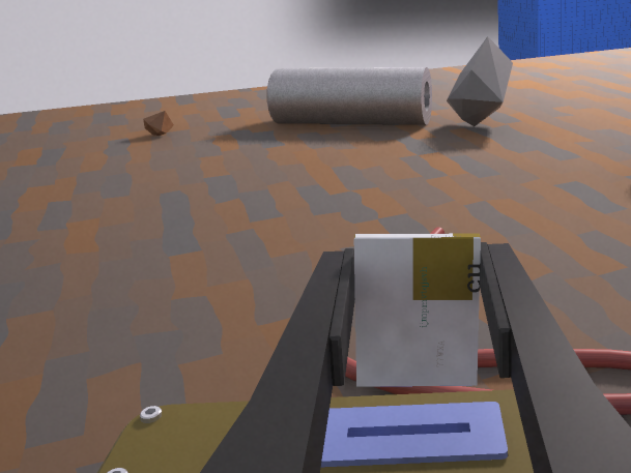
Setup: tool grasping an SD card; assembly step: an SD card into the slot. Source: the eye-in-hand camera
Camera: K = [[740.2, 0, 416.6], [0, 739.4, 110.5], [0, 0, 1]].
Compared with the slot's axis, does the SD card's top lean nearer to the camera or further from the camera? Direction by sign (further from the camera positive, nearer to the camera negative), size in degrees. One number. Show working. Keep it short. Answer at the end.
If it were straight, the SD card would be seen about 57° from end-on
It's seen about 56° from end-on
Its top leans 57 - 56 = 1° nearer to the camera, so its leading end points further from the camera
=> -1
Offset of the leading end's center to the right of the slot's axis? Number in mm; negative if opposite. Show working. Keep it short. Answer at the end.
Leading end at (416, 383), slot at (408, 429)
Gap along the axis ≈ 10.1 mm
Pushed straight in, it lands at (418, 428)
Its miss has a component of 10.2 px to the right
Scale that way ≈ 4.91 px/mm
Offset = 10.2 / 4.91 = 2.1 mm
=> 2.1
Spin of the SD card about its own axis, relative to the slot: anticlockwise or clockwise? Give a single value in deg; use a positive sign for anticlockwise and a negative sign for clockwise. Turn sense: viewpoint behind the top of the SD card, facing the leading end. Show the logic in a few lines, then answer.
Across its leading end, its midline runs from (356, 384) to (476, 383)
Matched to the slot, that would run from (357, 383) to (476, 383)
So it's rolled about 1° anticlockwise
=> 1
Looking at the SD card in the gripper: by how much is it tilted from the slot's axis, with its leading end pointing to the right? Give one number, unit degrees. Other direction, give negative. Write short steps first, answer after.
Leading end at (416, 383)
30 mm back along its center line: (417, 245)
If it were straight, that would be at (410, 244)
The difference has a component of 6.9 px to the right
At about 5.22 px/mm, that's 6.9 / 5.22 = 1.3 mm
Its top leans asin(1.3 / 30) = 2° that way, so its leading end points to the left
=> -2
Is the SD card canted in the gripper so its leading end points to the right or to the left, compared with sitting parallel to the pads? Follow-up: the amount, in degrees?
left, 3°
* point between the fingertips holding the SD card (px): (416, 264)
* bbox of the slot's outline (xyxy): [346, 422, 470, 437]
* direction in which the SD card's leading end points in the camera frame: [0.00, 0.97, 0.24]
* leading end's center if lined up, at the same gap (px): (406, 385)
